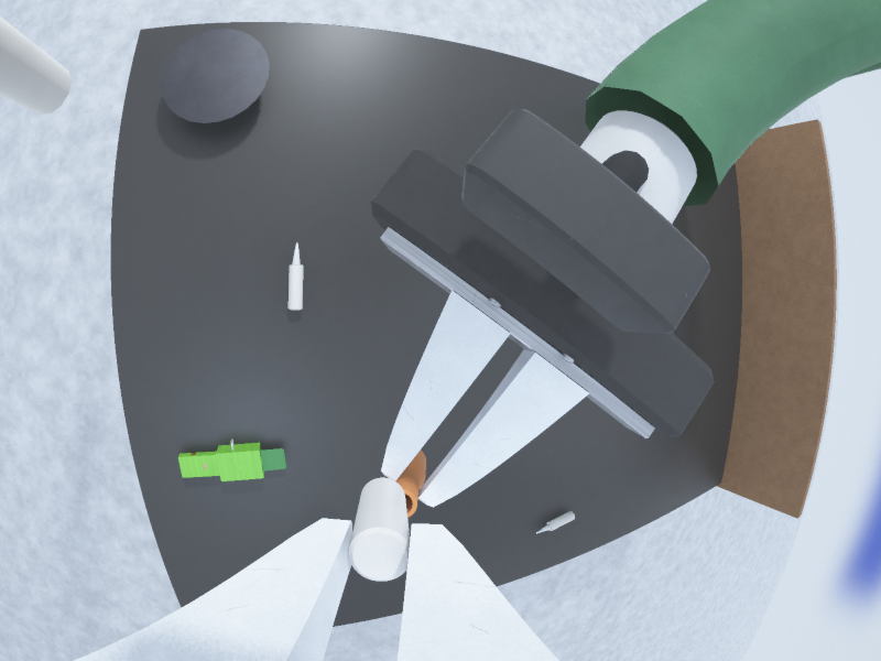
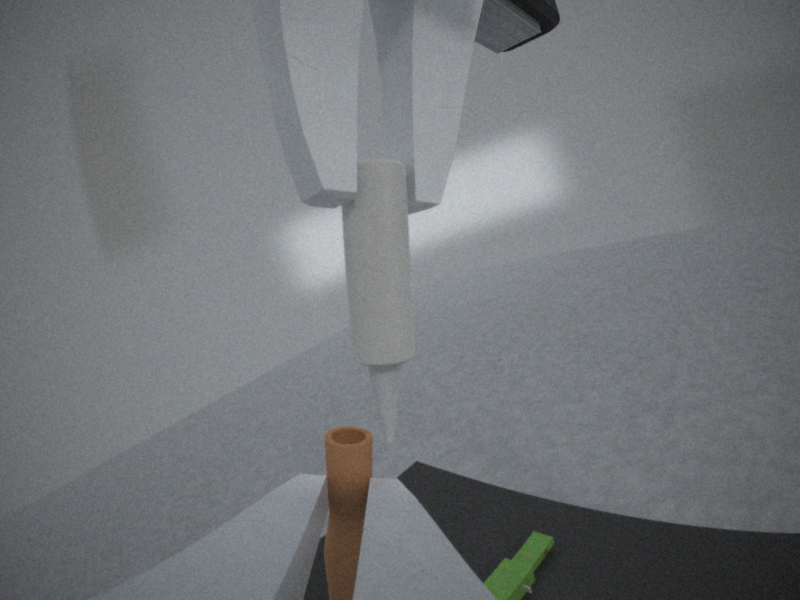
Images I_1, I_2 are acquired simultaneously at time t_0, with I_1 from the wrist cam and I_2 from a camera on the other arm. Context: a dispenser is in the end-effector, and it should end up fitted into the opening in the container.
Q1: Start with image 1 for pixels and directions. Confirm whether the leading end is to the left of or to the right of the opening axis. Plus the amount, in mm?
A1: 8.5 mm left

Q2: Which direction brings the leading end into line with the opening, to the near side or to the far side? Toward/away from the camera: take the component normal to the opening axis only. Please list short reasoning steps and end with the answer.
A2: Image 1: leading end at [384, 479], opening at [400, 503]
Image 2: leading end at [389, 441], opening at [348, 436]
Let g be the gap along the axis, d the offset away from image 1's camera, and s the offset to the right in image 1
s ≈ -8.5 mm
In image 1 it looks -7.7 mm out along the axis: 0.33 g + 0.94 d + 0.07 s = -7.7
In image 2 it looks -1.6 mm out along the axis: 0.89 g + 0.44 d - 0.1 s = -1.6
Solving: g = 1.2 mm, d = -8.0 mm
So: far side

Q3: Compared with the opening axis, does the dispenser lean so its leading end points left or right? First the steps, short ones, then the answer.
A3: Leading end at [384, 479]
50 mm back along its center line: [381, 531]
If it were straight, that would be at [363, 530]
The difference has a component of 17.6 px right
At about 3.92 px/mm, that's 17.6 / 3.92 = 4.5 mm
Its tail end leans asin(4.5 / 50) = 5° that way, so its leading end points left
So: left
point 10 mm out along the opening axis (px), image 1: [398, 512]
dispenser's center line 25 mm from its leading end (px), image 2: [382, 344]
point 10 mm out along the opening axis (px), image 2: [347, 400]
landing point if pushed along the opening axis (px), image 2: [389, 445]
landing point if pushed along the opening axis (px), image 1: [384, 478]

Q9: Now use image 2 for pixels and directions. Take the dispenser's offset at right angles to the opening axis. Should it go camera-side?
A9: No.

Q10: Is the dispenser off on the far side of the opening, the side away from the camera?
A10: No
